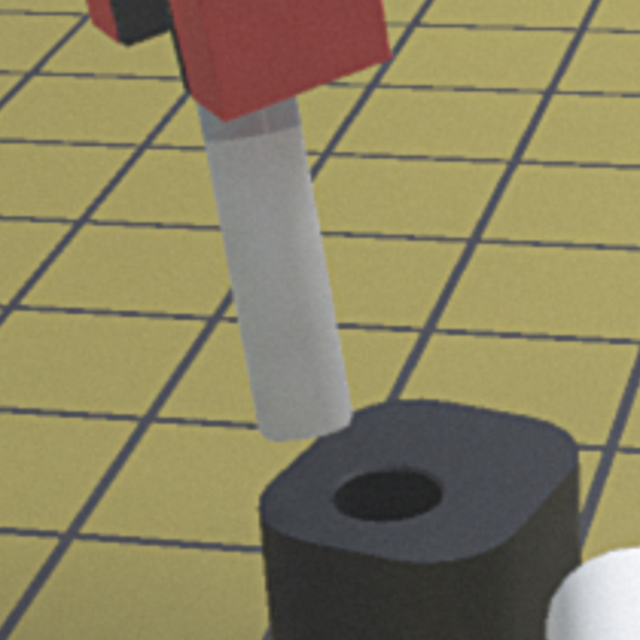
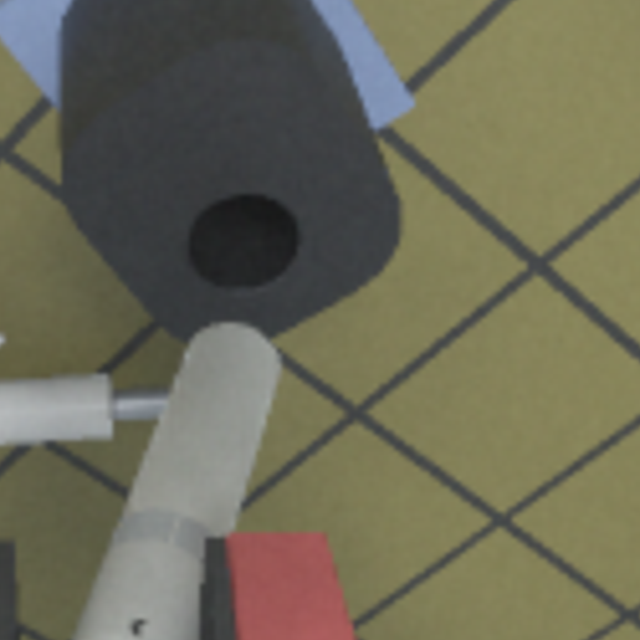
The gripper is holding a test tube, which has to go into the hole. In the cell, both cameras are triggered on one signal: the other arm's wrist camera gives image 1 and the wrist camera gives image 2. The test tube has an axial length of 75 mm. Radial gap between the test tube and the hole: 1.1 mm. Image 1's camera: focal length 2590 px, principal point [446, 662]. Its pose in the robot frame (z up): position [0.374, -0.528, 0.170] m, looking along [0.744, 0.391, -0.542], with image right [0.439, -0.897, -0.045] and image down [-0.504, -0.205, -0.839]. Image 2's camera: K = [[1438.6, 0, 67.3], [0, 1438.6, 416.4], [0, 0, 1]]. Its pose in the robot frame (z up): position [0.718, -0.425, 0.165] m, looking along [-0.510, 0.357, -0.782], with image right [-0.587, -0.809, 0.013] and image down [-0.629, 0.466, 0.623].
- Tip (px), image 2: [234, 359]
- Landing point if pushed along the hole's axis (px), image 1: [313, 507]

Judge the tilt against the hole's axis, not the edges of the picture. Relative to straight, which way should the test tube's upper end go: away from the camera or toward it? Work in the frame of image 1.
Its upper end should go toward the camera.
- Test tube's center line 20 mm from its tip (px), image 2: [200, 456]
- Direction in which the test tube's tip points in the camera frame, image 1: [0.16, 0.94, 0.29]
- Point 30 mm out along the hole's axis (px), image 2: [273, 391]
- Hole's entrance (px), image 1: [387, 492]

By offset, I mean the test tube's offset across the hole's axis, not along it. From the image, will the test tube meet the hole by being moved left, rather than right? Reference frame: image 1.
No

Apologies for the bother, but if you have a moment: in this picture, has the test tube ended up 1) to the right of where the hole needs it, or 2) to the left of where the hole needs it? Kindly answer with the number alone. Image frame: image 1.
2
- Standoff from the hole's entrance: 0.0110 m
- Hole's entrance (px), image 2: [244, 246]
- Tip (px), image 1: [307, 430]

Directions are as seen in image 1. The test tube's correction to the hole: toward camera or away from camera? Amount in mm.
Away from camera, 2.4 mm.

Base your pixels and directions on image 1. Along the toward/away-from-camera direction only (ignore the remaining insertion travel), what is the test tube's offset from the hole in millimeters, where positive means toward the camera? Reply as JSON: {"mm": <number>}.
{"mm": 2.4}

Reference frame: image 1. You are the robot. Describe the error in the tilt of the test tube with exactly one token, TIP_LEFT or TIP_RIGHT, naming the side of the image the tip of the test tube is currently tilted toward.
TIP_RIGHT
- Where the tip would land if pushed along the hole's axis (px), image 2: [225, 309]
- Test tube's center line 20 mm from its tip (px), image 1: [277, 270]
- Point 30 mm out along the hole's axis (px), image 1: [373, 275]

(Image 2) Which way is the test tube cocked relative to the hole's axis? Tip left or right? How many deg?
16 degrees right

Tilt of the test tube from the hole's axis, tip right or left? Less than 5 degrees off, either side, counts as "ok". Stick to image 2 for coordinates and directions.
Right

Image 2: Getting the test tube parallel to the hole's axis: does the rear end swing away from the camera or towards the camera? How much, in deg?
5 degrees away

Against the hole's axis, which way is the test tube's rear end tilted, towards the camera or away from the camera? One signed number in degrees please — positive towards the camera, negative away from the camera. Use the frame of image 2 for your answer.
+5
